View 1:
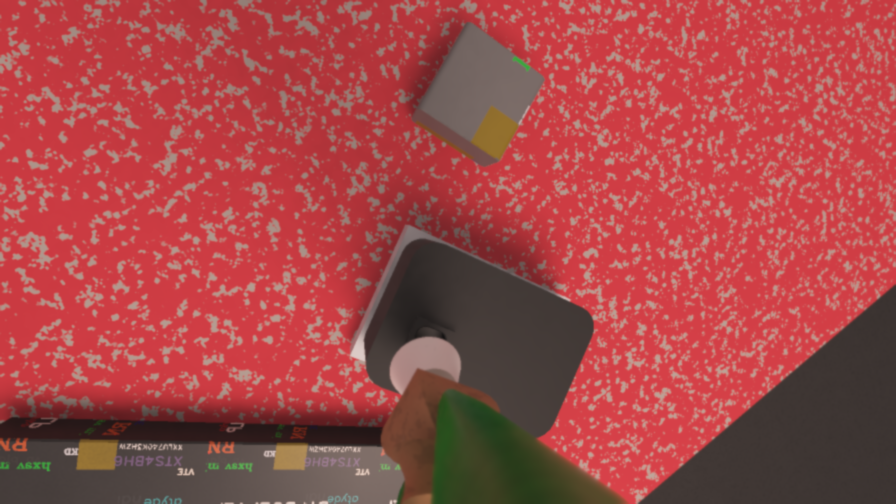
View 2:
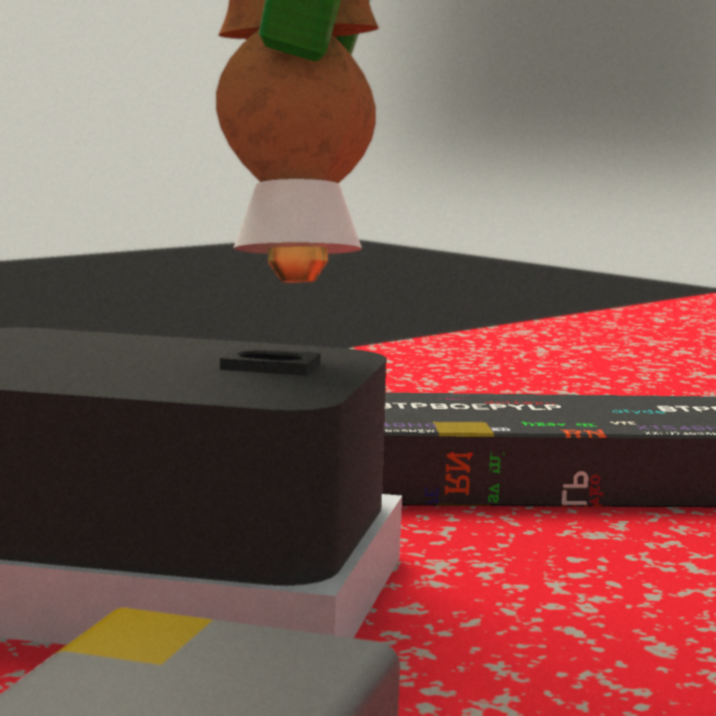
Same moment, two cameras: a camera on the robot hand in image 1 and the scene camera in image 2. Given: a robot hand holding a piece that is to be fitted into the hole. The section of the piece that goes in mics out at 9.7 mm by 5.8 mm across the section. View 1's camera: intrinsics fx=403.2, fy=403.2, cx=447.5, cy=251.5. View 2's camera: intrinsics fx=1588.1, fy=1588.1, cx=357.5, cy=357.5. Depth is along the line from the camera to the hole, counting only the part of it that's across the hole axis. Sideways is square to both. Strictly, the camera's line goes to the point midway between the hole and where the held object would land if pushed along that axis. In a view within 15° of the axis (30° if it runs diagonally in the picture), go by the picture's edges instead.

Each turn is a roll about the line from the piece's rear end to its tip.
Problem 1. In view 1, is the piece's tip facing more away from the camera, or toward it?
Away
